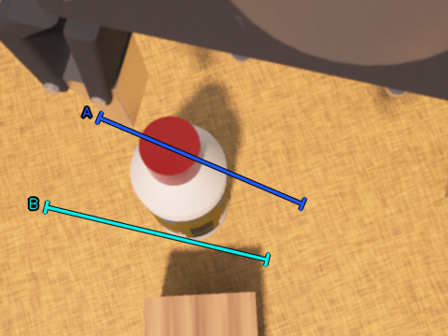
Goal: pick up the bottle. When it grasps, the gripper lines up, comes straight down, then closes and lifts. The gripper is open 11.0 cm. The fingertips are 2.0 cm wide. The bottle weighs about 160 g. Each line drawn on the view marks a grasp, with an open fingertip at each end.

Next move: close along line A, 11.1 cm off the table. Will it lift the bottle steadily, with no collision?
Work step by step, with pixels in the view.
Open fingertips: [99, 117] and [302, 204]
Way in: clear.
The fingers overlap it by 2.3 cm from their tips.
Width at the pads: 3.3 cm
Once gripped, the pads press on it about 20° from head-on.
Weight: about 160 g
Center of mass: [184, 185], 0.5 cm horizontally from the middle of where it's gripped
The pads can hold that.
Answer: Yes
